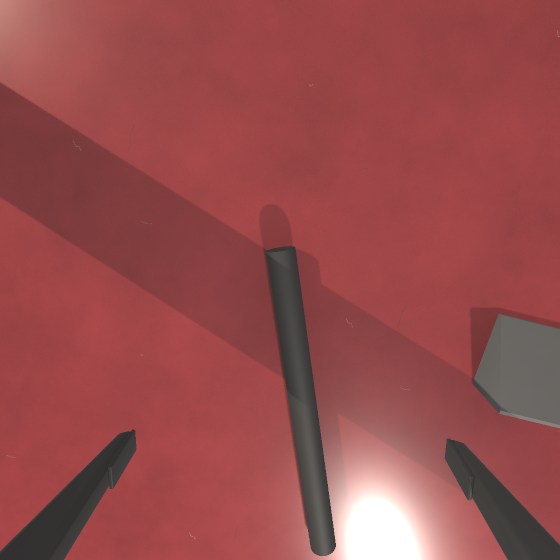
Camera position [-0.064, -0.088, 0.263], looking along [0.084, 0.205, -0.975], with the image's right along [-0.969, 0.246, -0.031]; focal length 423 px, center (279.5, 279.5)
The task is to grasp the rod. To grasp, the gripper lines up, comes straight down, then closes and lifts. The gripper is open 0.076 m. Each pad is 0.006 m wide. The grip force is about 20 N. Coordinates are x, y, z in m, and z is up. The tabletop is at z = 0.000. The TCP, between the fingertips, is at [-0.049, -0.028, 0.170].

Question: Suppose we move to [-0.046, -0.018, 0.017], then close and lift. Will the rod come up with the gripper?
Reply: No
